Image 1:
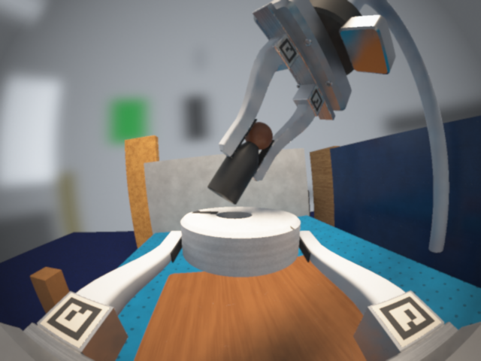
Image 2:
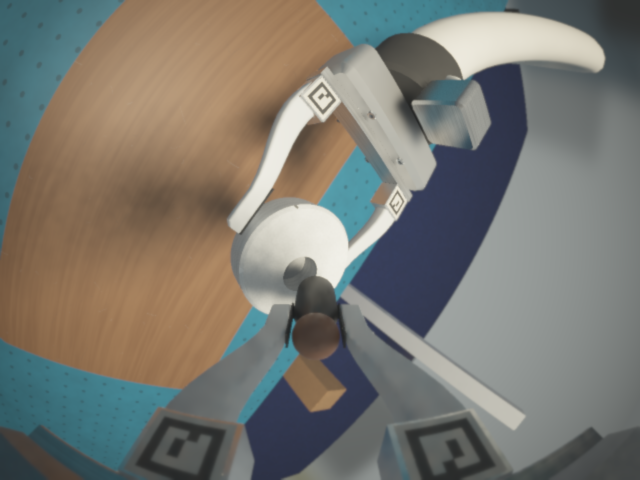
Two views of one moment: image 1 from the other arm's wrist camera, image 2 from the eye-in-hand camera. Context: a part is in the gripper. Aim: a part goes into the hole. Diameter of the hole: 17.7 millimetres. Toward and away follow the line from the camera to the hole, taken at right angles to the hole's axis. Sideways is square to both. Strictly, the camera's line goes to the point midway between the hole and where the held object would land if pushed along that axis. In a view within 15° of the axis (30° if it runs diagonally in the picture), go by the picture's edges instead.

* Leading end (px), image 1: (221, 196)
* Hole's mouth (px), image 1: (234, 214)
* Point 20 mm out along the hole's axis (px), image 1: (234, 173)
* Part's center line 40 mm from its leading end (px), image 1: (260, 132)
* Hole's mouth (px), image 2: (300, 274)
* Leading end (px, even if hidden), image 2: (315, 293)
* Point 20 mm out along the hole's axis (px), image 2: (323, 295)
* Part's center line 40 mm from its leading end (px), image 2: (315, 339)
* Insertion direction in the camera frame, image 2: [-0.52, -0.34, 0.79]
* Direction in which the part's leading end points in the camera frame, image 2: [-0.01, -0.17, 0.99]
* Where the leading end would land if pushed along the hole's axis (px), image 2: (306, 284)
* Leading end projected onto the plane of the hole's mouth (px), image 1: (221, 213)
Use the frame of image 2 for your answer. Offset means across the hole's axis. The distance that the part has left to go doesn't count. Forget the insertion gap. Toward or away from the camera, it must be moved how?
Toward the camera
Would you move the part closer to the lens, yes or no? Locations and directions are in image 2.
Yes
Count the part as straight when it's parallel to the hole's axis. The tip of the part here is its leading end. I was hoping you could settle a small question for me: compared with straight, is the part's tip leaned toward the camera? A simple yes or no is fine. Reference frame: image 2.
No
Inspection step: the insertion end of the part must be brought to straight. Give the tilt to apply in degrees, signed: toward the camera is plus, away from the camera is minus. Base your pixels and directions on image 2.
29.8°
